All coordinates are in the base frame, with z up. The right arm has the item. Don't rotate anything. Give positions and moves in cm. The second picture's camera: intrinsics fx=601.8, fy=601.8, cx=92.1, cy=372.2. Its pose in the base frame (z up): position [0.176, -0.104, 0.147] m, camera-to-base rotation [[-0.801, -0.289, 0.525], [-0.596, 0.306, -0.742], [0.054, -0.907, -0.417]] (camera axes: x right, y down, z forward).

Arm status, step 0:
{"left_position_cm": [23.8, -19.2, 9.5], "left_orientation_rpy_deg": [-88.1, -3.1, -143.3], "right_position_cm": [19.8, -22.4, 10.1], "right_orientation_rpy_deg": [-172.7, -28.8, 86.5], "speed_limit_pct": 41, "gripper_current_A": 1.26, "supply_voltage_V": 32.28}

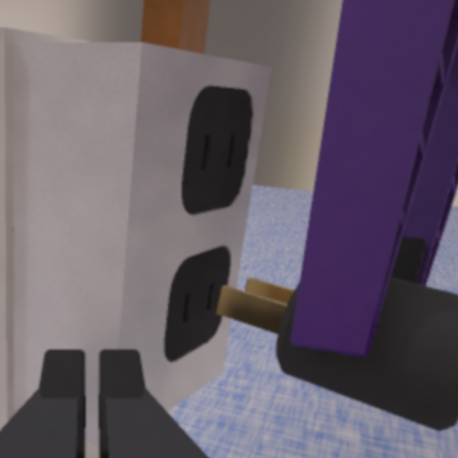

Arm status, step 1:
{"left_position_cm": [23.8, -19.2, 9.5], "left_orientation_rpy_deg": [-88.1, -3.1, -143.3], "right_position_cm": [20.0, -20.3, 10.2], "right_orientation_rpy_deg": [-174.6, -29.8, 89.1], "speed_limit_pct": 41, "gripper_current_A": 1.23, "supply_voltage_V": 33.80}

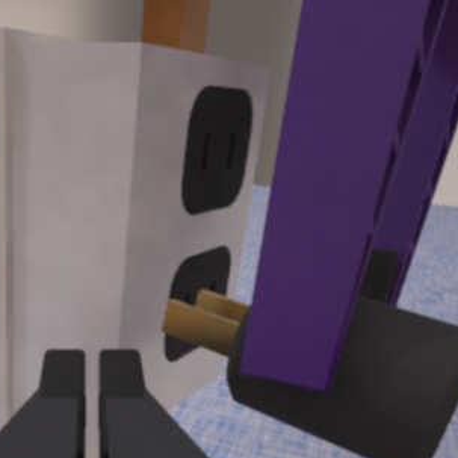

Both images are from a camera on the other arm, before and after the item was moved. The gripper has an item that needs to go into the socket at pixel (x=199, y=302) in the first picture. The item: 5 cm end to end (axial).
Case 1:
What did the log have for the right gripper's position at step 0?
[19.8, -22.4, 10.1]
